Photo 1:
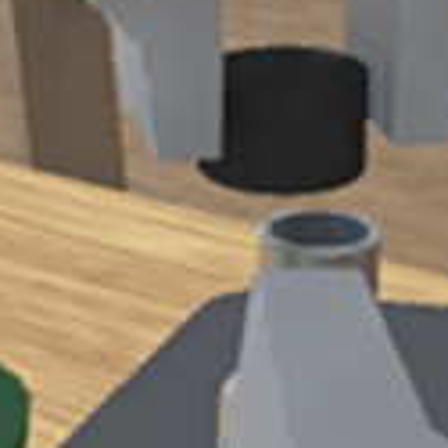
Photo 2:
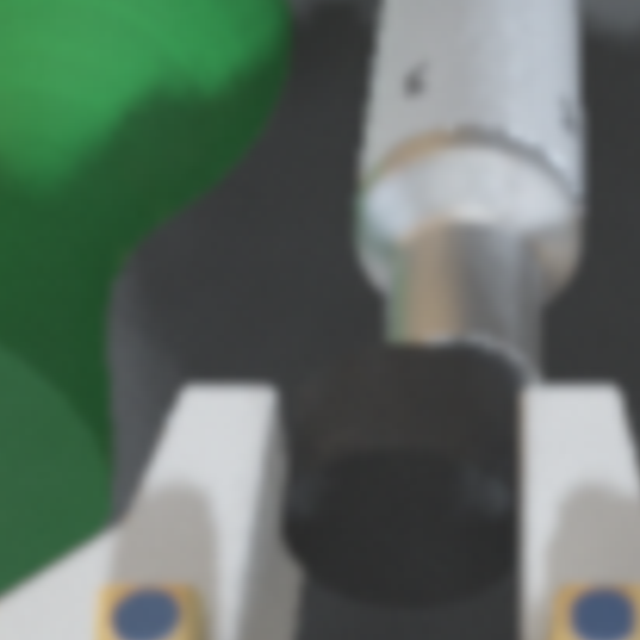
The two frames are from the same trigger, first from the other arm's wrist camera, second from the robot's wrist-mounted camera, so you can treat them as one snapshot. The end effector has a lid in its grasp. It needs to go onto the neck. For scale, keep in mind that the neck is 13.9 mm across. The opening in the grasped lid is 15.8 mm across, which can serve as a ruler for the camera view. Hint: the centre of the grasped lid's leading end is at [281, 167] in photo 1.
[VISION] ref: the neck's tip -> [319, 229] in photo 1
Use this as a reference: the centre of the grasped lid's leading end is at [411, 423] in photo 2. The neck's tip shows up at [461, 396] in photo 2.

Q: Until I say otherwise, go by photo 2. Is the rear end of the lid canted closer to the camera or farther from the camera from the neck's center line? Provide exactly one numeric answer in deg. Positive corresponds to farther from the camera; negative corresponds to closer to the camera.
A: 0.1
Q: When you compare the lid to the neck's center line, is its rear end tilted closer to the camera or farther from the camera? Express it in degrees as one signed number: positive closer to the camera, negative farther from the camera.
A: -0.1
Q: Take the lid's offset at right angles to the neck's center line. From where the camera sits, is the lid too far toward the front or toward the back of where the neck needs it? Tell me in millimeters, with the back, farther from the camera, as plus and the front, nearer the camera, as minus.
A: -3 mm
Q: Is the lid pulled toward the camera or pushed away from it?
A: pulled
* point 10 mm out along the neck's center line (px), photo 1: [321, 146]
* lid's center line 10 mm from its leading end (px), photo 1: [282, 83]
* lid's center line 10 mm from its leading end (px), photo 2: [403, 515]
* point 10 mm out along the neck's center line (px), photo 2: [457, 481]
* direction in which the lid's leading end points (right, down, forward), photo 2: [0.00, -0.68, 0.73]
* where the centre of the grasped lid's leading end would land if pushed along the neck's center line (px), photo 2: [415, 368]
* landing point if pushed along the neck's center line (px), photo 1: [279, 221]
